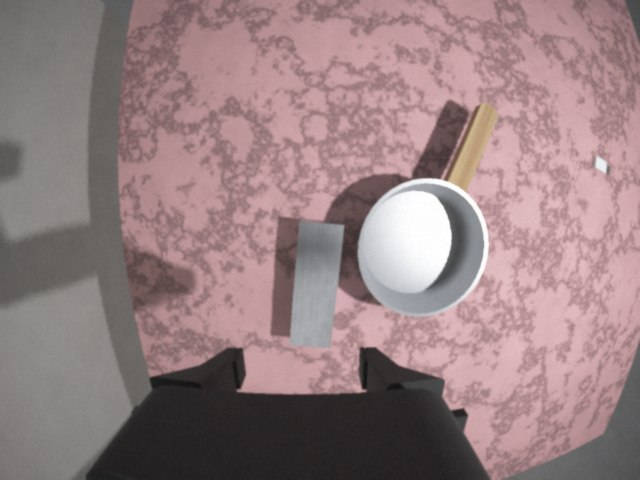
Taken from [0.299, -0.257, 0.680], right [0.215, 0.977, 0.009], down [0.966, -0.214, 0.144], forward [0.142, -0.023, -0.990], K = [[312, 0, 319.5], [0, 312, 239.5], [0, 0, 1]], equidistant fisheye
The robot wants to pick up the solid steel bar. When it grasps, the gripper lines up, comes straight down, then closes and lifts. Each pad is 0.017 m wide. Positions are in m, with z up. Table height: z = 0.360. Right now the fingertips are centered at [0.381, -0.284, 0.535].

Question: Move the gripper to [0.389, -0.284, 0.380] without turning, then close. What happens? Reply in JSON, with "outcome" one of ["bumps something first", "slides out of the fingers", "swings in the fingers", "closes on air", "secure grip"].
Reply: {"outcome": "secure grip"}
